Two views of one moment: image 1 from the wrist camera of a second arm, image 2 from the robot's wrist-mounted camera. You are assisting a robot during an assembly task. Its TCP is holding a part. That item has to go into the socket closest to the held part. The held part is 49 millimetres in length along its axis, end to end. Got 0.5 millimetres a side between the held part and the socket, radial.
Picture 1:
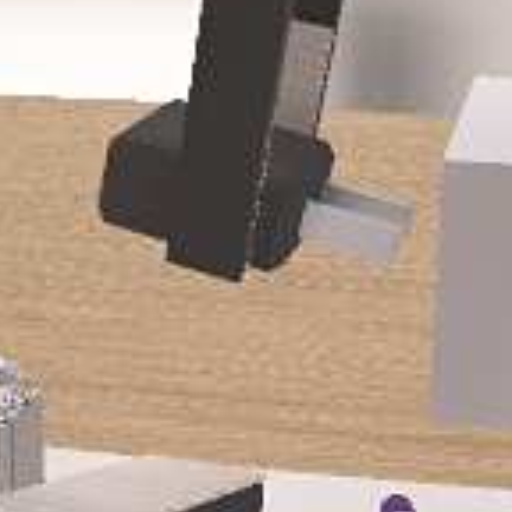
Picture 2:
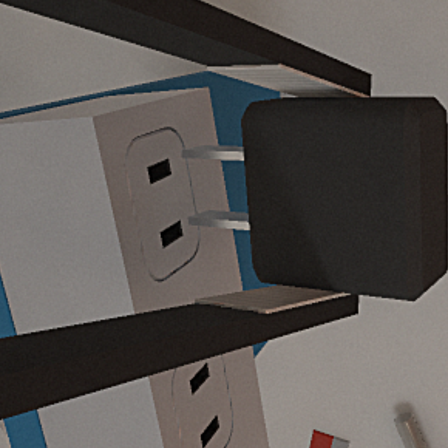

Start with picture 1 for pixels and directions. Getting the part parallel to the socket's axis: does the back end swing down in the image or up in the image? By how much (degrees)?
Down, 12 degrees
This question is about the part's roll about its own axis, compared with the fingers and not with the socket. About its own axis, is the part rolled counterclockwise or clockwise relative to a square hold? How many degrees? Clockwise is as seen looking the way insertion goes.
Counterclockwise, 13 degrees
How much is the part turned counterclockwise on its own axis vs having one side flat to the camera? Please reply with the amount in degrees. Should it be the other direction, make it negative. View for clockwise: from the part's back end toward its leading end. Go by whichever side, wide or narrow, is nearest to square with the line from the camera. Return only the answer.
-19
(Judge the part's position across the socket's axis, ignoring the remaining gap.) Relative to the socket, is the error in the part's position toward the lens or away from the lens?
Toward the lens
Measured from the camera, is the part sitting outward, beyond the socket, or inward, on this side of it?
Inward
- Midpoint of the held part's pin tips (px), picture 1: (403, 234)
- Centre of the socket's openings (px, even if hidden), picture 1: (446, 235)
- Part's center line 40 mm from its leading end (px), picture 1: (179, 168)
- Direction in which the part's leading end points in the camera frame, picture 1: [0.95, 0.28, -0.14]
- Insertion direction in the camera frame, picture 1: [0.99, 0.07, -0.15]
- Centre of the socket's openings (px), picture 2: (165, 202)
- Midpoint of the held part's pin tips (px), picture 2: (194, 184)
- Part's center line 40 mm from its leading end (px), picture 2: (386, 195)
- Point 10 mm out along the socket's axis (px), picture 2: (213, 200)
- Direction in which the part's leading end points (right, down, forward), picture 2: [-0.91, -0.07, 0.41]
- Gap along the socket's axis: 0.0070 m
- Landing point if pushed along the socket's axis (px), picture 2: (161, 186)
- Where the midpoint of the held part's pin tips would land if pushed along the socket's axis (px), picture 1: (445, 237)
